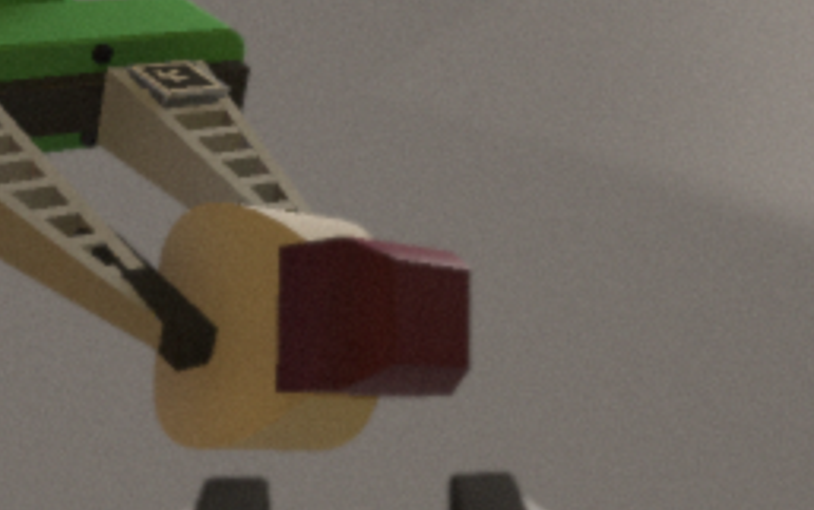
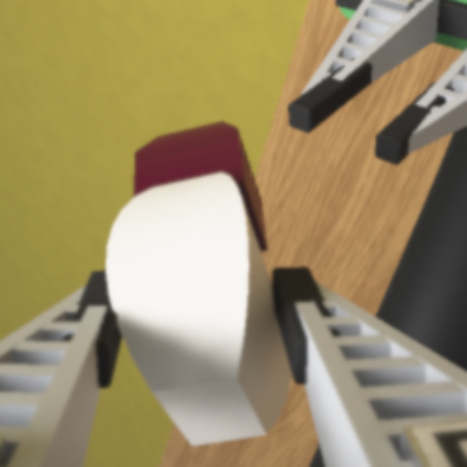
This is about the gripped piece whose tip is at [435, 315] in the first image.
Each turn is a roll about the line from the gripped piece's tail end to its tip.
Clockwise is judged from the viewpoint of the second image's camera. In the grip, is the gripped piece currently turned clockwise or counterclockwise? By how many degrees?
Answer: 15° counterclockwise

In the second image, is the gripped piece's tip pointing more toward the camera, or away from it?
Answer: away
